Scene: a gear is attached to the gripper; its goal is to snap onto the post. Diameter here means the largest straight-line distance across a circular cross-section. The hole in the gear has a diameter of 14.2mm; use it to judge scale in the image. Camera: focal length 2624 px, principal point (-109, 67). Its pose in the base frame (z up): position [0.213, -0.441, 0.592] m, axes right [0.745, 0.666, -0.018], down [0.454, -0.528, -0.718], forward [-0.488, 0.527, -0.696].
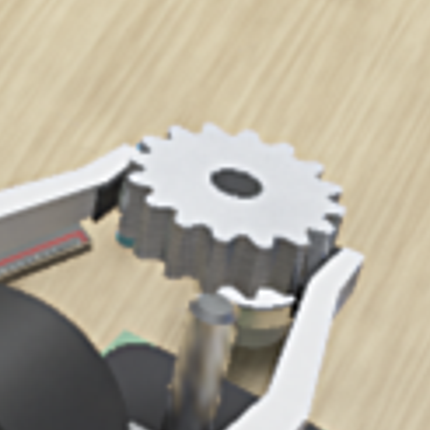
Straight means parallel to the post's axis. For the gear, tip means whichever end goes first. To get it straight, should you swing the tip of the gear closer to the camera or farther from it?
farther
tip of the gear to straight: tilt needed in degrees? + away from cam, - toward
+3°
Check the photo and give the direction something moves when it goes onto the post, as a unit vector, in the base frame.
[0.03, -0.23, -0.97]
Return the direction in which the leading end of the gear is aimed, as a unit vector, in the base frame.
[0.04, -0.29, -0.96]
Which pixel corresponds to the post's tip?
(215, 302)
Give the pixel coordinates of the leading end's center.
(222, 236)
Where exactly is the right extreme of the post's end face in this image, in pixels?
(233, 307)
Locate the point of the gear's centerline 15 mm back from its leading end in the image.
(235, 188)
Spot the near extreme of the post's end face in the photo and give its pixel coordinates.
(213, 313)
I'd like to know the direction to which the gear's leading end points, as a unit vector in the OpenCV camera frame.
[-0.15, 0.86, 0.49]
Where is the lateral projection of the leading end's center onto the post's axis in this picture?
(231, 237)
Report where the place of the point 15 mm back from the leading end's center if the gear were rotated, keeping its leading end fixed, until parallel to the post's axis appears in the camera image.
(233, 189)
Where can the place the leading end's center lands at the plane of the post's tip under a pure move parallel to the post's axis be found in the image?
(207, 301)
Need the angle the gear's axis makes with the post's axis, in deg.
3°
